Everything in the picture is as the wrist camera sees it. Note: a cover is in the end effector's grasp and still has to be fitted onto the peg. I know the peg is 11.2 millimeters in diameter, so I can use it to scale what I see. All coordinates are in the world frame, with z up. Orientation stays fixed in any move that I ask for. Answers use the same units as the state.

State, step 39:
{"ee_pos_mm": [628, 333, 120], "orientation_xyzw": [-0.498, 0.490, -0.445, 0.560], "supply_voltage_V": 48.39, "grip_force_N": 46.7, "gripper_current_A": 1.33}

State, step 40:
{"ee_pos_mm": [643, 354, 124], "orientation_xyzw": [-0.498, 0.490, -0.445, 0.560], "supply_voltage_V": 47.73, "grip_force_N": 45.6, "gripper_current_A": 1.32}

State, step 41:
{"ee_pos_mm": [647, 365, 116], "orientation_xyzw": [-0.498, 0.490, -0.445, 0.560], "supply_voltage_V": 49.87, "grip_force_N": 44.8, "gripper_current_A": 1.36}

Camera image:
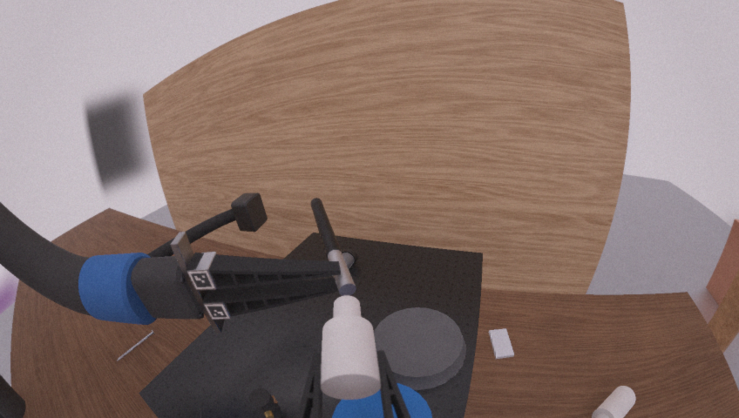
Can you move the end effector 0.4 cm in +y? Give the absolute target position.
[647, 369, 116]

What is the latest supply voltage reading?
49.87 V
